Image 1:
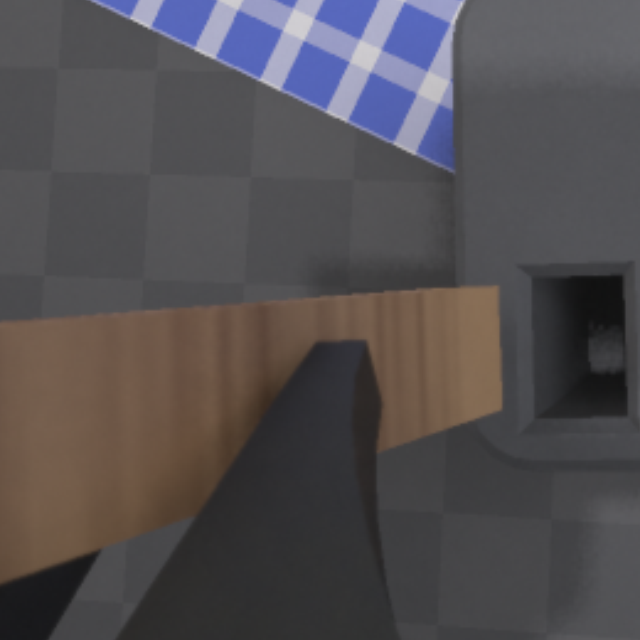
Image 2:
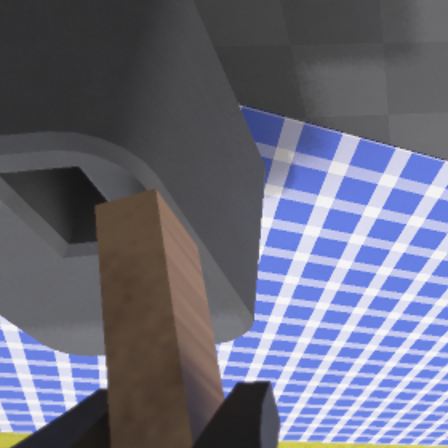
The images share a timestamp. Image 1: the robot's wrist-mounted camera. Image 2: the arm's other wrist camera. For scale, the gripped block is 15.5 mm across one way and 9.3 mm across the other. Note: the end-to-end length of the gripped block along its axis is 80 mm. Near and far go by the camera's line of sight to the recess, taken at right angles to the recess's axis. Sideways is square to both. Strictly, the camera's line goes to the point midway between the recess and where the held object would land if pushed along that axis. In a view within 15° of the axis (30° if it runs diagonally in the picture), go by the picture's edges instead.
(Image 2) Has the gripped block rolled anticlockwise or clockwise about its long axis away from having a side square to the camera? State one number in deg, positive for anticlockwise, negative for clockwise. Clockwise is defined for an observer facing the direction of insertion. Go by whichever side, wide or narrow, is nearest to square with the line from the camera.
21

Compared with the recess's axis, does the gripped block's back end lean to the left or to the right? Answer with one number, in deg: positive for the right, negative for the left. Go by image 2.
11

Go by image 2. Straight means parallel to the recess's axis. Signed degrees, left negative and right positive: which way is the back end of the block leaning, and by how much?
+11°

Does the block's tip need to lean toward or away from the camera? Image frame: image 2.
It needs to lean toward the camera.

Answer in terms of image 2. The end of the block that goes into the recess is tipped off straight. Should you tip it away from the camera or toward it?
toward

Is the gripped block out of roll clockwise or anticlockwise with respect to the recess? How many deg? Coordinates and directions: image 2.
Anticlockwise, 1°
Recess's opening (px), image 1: (576, 347)
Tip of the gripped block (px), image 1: (469, 347)
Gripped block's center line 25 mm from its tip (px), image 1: (337, 374)
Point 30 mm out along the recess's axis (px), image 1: (520, 376)
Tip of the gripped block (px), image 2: (150, 226)
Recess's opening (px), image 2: (71, 216)
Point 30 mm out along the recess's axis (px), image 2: (23, 380)
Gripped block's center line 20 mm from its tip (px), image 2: (162, 323)
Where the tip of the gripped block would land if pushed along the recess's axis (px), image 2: (153, 211)
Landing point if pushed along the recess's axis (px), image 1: (477, 345)
